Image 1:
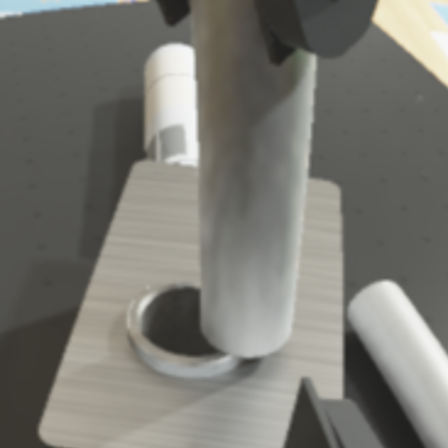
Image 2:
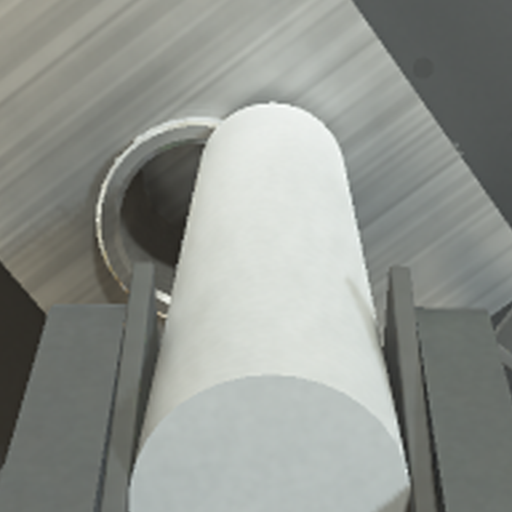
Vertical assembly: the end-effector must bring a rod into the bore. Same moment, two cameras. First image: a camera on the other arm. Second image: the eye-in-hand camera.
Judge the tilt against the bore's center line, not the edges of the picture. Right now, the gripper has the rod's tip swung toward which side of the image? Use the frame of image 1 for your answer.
Right
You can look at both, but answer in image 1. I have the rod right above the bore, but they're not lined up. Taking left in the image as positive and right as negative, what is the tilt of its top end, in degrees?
3°
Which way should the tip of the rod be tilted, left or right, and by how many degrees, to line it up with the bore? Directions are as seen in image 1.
Left, 3 degrees
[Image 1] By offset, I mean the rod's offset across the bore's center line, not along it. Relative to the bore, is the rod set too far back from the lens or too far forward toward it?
Too far forward toward the lens, 0.7 mm.
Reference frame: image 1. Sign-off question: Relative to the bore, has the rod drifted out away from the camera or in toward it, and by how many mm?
In toward the camera, 0.7 mm
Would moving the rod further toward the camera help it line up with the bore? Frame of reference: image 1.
No
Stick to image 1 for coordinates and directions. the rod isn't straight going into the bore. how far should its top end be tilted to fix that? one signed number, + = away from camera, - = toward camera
+2°
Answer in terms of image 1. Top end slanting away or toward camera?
toward
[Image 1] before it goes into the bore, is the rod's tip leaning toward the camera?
no
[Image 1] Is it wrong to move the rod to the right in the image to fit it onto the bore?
Yes
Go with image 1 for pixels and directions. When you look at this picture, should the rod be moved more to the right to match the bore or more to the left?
left
